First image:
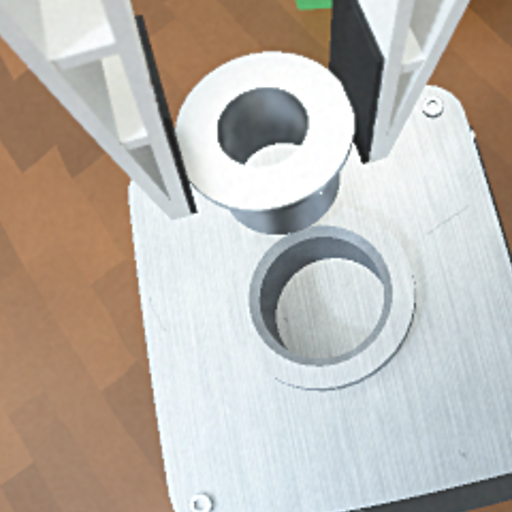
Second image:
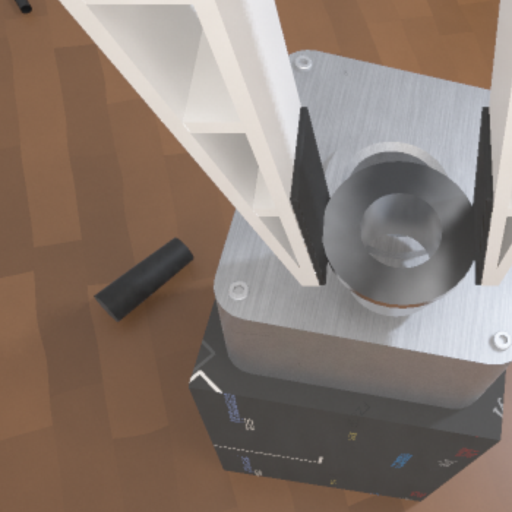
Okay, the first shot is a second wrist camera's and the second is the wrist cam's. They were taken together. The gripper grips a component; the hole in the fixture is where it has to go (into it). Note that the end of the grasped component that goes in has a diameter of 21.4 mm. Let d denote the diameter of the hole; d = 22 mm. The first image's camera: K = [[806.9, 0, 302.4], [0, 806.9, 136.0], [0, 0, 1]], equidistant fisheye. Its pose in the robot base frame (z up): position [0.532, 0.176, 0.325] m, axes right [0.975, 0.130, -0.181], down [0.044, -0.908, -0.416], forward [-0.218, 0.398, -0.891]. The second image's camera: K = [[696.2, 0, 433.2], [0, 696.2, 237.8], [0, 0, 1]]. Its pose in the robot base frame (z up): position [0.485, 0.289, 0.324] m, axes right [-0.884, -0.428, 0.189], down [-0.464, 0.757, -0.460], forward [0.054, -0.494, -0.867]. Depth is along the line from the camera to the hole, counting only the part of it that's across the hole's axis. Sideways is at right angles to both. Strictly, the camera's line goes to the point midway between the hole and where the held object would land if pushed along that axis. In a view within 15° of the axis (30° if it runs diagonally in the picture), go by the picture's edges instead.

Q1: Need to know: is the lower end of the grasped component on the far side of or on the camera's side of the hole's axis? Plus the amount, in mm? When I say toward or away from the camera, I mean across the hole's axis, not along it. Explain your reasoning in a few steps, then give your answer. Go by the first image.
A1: The first image: leading end at (280, 180), hole at (319, 294)
The second image: leading end at (395, 267), hole at (397, 187)
Let g be the gap along the axis, d the offset away from the first image's camera, and s the offset to the right in the first image
s ≈ 4.6 mm
In the first image it looks 20.6 mm out along the axis: 0.28 g + 0.96 d - 0.06 s = 20.6
In the second image it looks -16.0 mm out along the axis: 0.54 g - 0.77 d - 0.33 s = -16.0
Solving: g = 3.0 mm, d = 20.9 mm
Final answer: far side, 20.9 mm
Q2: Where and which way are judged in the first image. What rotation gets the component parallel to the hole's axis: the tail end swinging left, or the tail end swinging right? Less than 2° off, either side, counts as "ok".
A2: left
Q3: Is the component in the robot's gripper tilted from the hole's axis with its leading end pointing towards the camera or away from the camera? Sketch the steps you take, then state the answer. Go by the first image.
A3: If it were straight, the component would be seen about 25° from end-on
It's seen about 29° from end-on
Its tail end leans 29 - 25 = 4° away from the camera, so its leading end points towards the camera
Final answer: towards
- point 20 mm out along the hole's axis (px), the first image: (297, 263)
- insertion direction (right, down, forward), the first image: [0.18, 0.42, 0.89]
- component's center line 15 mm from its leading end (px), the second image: (400, 238)
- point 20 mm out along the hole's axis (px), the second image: (411, 135)
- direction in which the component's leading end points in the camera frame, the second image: [-0.11, 0.40, 0.91]
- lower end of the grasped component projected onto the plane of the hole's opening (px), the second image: (393, 273)
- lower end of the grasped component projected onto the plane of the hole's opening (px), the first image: (284, 186)
